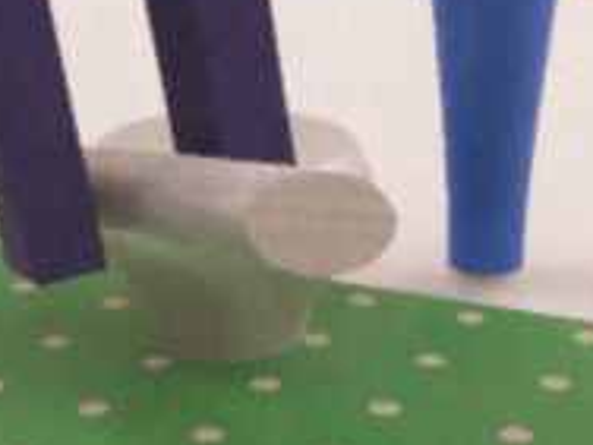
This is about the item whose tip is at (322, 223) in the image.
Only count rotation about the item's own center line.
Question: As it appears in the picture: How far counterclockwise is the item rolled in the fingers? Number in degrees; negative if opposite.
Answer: -15.9
